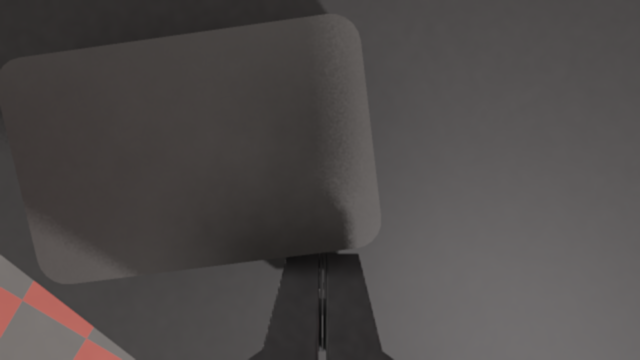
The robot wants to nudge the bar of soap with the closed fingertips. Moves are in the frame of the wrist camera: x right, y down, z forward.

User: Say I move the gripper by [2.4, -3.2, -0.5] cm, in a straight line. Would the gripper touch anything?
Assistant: Yes.
